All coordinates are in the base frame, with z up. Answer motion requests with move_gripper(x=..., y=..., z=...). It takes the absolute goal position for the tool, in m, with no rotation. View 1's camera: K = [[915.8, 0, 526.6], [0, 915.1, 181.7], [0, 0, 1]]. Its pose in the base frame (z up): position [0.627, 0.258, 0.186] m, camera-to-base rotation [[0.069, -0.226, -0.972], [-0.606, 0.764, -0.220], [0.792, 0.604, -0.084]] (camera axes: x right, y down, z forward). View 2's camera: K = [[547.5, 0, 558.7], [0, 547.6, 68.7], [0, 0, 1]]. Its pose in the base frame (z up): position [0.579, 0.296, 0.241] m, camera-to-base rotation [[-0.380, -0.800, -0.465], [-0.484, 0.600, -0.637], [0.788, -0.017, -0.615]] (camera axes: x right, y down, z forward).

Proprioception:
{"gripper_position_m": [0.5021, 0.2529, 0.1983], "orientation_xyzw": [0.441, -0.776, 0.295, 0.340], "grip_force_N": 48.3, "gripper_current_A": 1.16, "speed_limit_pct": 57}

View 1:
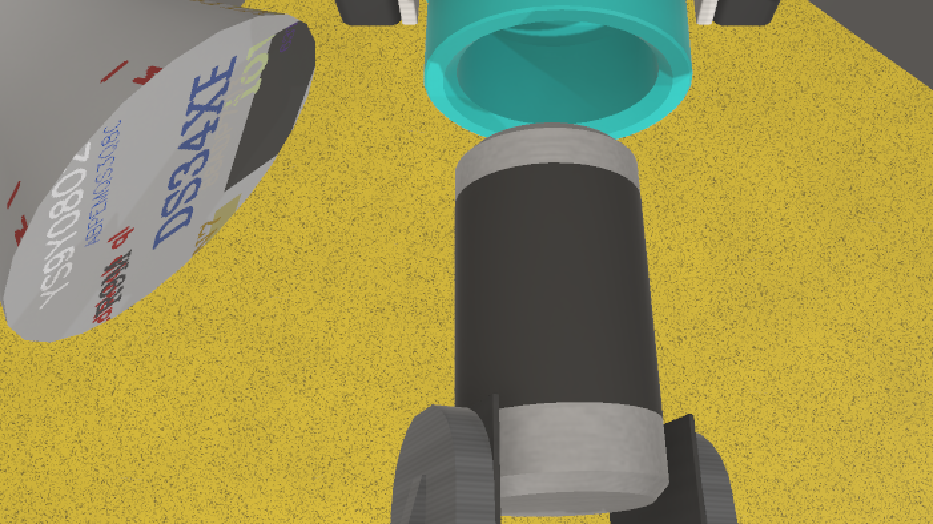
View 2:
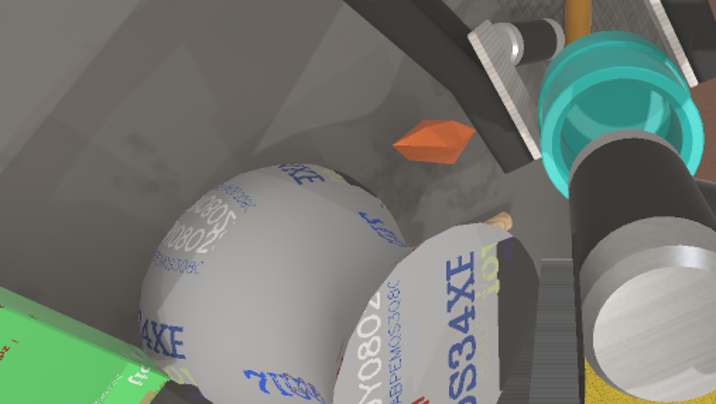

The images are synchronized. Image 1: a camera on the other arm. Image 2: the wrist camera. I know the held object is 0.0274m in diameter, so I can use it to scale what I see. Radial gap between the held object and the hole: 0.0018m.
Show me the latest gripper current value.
1.16 A
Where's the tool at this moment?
[0.5021, 0.2529, 0.1983]
